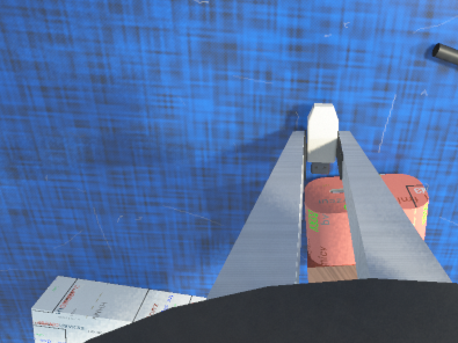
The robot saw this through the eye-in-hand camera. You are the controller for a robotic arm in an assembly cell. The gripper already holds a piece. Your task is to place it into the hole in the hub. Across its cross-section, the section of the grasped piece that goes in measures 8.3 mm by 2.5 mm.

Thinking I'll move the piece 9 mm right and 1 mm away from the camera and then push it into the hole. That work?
No. Tilt the piece's tail end 5° left and 4° towards the camera, pivoting on its tip. Then make that move, and guide it straight in.
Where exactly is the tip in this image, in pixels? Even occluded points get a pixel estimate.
(320, 172)
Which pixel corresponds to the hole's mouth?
(339, 190)
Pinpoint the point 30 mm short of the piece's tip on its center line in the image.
(323, 107)
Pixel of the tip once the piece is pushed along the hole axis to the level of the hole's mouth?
(321, 192)
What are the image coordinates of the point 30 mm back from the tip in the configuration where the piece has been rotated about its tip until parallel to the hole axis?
(317, 109)
